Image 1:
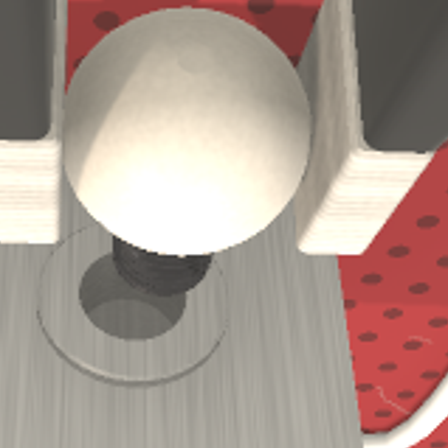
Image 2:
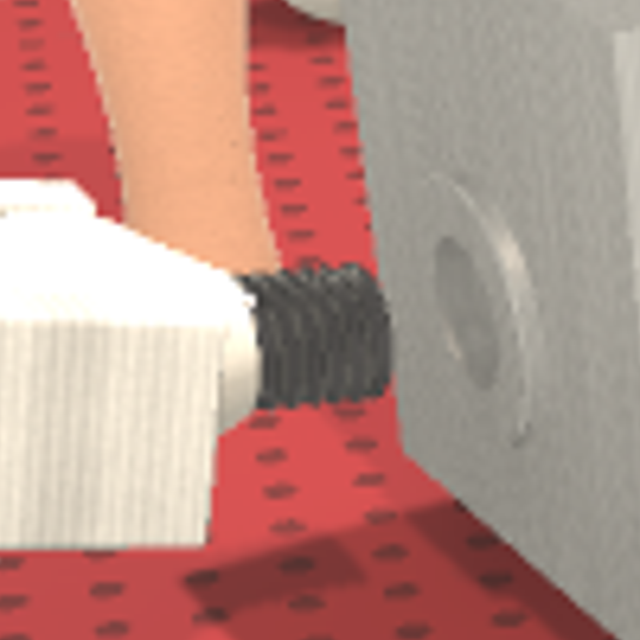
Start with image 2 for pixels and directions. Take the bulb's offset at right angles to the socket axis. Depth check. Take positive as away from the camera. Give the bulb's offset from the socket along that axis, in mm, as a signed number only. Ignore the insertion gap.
+3.0
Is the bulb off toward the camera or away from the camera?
away from the camera
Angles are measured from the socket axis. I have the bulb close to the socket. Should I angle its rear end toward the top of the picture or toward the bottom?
Bottom
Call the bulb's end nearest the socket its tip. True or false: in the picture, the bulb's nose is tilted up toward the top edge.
False
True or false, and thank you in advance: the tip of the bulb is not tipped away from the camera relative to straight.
False
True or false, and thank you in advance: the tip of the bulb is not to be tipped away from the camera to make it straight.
True
